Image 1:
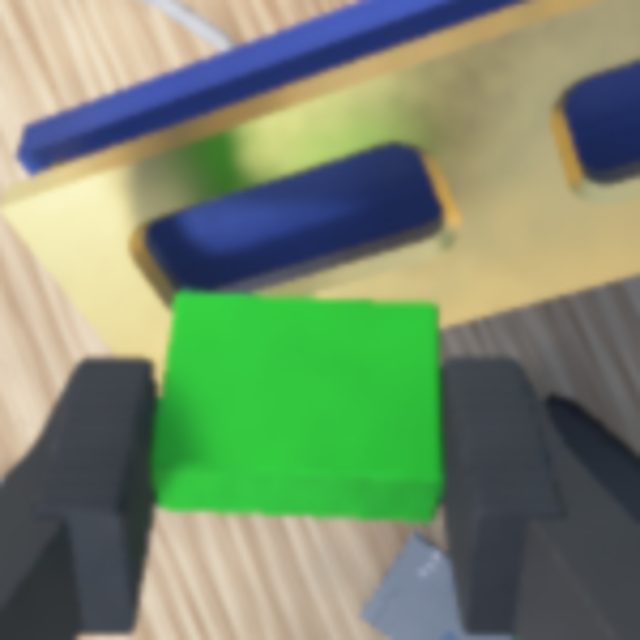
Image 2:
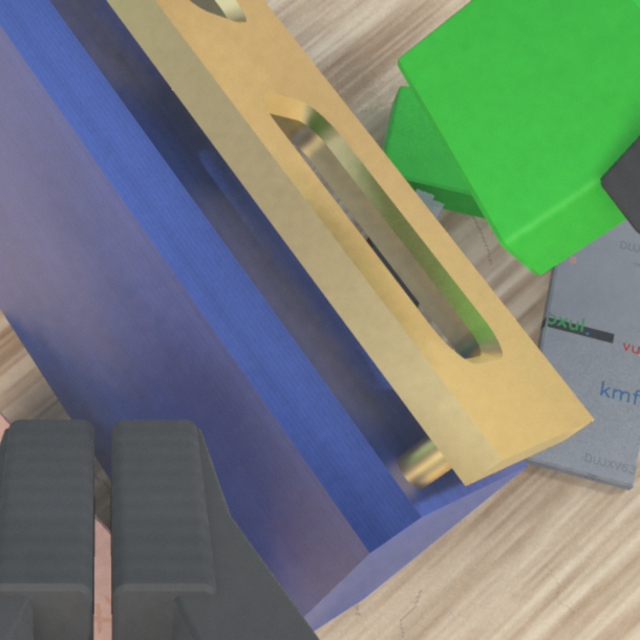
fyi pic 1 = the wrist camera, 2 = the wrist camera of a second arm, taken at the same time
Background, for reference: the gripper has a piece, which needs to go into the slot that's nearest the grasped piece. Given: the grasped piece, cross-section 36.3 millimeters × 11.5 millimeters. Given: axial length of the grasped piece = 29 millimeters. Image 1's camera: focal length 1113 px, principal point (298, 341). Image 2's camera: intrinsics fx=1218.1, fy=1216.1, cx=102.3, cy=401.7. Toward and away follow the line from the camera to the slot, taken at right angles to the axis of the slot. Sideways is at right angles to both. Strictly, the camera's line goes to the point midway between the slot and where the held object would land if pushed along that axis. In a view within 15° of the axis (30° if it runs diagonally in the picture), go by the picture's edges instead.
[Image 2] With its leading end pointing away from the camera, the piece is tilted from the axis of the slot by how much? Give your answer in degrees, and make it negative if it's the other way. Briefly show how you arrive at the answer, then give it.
If it were straight, the piece would be seen about 80° from end-on
It's seen about 82° from end-on
Its rear end leans 82 - 80 = 2° away from the camera, so its leading end points toward the camera
Final answer: -2

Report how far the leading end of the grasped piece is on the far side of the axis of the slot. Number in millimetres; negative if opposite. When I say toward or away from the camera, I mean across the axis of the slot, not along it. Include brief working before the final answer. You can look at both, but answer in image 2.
Image 2: leading end at (462, 165), slot at (382, 223)
Image 1: leading end at (306, 320), slot at (292, 239)
Let g be the gap along the axis, d the offset away from image 2's camera, and s the offset downward in image 2
s ≈ 1.2 mm
In image 2 it looks 12.9 mm out along the axis: 0.97 g + 0.25 d = 12.9
In image 1 it looks 2.1 mm across the axis (right is positive): 0.63 d - 0.78 s = 2.1
Solving: g = 12.1 mm, d = 4.8 mm
Final answer: 4.8

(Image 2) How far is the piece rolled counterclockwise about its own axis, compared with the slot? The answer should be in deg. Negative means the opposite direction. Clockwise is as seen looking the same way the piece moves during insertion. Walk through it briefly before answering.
Across its leading end, its midline runs from (413, 81) to (518, 260)
Matched to the slot, that would run from (394, 64) to (534, 271)
So it's rolled about 23° clockwise
Final answer: -23

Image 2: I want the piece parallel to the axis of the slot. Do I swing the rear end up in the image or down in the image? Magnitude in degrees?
Up, 5°
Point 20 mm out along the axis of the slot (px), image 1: (290, 339)
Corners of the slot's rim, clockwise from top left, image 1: (130, 237), (414, 145), (455, 241), (188, 320)
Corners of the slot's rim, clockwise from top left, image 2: (262, 98), (319, 113), (500, 345), (457, 353)
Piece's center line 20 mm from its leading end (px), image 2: (595, 69)
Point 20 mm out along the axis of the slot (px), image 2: (500, 121)
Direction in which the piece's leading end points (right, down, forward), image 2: [-0.72, 0.53, 0.46]
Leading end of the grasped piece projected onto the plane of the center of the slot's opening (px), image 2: (395, 224)
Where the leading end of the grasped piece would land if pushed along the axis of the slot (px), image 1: (306, 262)
